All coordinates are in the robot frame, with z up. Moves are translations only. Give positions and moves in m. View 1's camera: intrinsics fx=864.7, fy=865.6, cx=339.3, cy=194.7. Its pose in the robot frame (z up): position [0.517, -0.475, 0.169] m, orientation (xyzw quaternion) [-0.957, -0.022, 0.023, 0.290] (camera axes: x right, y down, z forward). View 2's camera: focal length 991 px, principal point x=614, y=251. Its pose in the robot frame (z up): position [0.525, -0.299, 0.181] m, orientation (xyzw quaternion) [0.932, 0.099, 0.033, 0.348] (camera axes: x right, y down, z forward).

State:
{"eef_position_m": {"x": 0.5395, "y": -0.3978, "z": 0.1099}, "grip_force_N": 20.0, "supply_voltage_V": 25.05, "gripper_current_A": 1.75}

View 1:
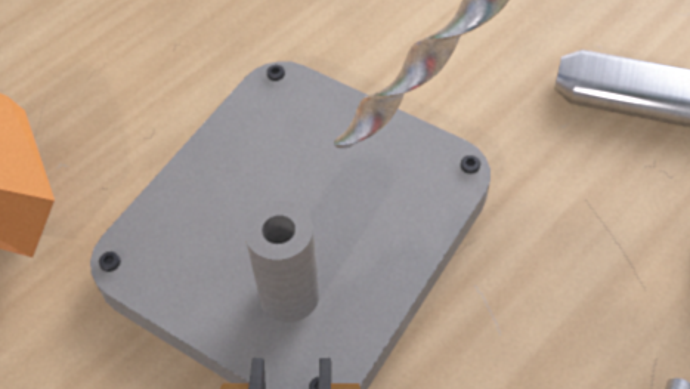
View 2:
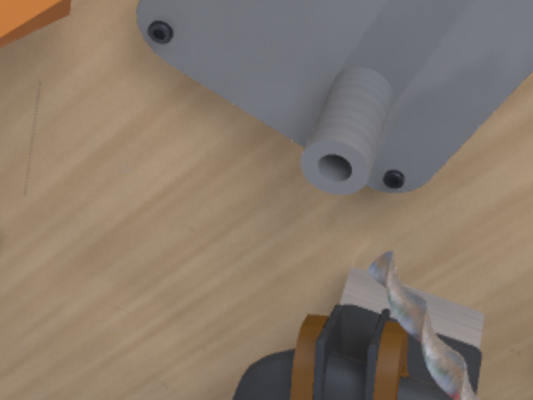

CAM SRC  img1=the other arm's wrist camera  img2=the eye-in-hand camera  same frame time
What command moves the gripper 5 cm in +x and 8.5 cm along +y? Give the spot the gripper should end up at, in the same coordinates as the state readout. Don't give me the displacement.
{"x": 0.5895, "y": -0.3128, "z": 0.1099}

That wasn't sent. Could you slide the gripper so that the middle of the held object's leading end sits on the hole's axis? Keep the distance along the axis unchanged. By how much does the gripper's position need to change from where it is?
{"x": -0.0114, "y": -0.0015, "z": 0.0000}

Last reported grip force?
20.0 N
